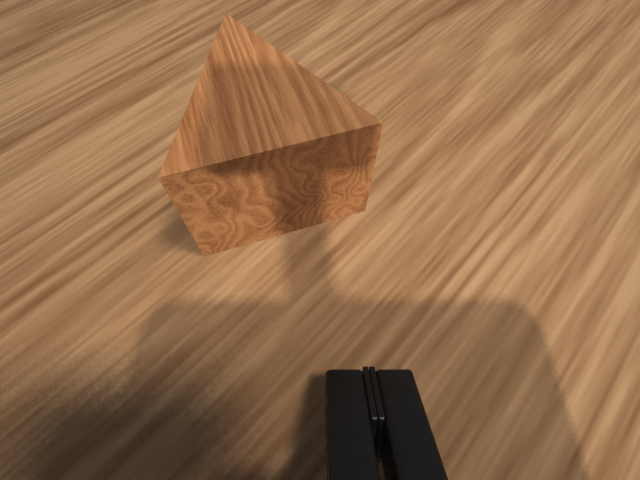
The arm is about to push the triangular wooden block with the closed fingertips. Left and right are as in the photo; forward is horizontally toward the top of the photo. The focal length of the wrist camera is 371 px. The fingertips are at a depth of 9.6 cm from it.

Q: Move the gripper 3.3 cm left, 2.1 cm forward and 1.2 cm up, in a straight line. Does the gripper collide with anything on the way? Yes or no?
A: No
